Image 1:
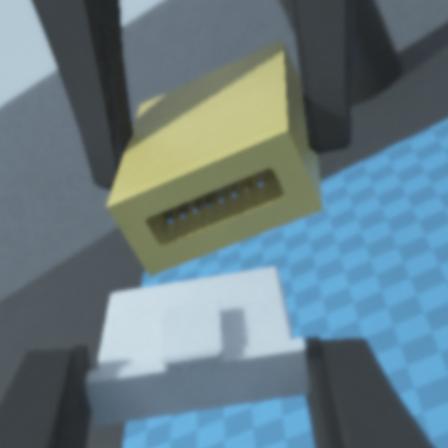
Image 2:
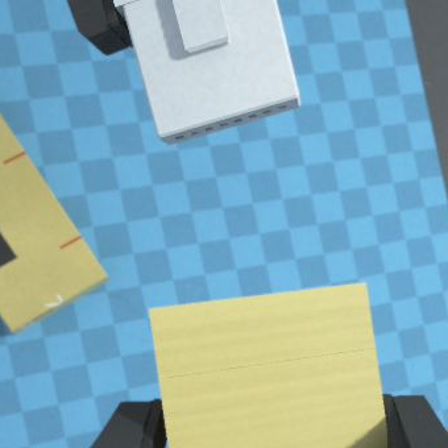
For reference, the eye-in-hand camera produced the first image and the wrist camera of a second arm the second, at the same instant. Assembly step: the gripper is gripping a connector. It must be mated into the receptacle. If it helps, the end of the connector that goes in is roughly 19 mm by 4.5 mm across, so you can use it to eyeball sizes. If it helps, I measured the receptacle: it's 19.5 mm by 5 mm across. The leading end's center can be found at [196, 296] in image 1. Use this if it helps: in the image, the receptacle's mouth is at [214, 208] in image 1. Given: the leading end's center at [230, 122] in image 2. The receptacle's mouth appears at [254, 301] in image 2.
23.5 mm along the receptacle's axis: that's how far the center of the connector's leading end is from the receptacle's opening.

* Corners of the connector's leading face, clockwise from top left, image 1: [110, 292], [277, 265], [282, 300], [119, 326]
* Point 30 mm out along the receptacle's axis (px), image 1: [199, 343]
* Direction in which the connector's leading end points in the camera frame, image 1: [-0.02, -0.49, 0.87]
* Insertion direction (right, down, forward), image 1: [0.06, -0.60, 0.80]
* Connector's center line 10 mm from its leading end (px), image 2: [210, 44]
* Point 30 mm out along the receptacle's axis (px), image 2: [223, 81]
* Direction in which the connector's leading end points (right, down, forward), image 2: [0.25, 0.96, 0.10]
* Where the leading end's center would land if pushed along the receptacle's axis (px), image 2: [256, 299]
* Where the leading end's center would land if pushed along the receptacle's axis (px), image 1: [208, 197]
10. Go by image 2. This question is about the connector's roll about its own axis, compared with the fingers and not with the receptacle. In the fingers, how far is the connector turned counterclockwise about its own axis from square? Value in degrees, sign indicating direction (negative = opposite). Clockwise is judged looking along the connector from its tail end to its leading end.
8
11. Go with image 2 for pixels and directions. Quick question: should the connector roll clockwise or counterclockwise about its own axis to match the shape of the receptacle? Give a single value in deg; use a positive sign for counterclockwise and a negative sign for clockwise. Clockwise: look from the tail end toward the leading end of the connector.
16
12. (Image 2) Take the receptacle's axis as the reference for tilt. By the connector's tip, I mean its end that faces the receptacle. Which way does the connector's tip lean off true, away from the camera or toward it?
Away
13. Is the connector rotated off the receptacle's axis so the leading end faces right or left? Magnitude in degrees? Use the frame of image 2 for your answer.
6° right
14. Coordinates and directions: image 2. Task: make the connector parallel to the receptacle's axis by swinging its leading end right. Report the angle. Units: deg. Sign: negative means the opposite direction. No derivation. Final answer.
-6
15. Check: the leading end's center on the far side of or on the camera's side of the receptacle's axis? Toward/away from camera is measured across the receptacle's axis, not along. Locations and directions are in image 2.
Camera's side
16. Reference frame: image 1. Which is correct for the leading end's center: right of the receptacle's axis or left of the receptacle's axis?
Left
